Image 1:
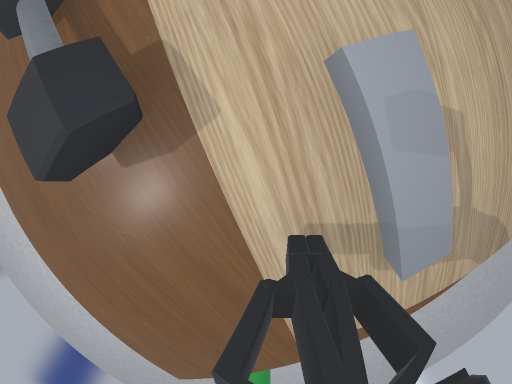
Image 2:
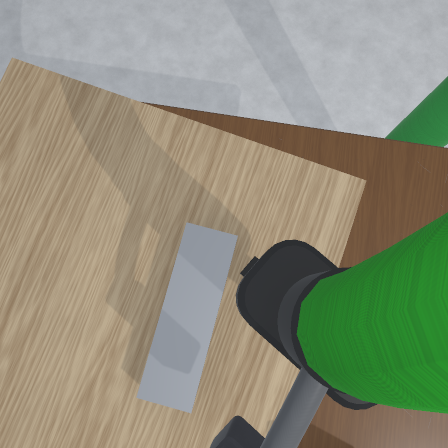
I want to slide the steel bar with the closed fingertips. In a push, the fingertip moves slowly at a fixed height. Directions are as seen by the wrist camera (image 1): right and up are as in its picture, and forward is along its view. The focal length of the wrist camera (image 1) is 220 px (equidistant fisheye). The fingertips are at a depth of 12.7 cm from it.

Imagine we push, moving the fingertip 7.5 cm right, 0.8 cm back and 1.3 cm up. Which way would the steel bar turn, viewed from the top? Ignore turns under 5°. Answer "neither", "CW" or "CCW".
CCW
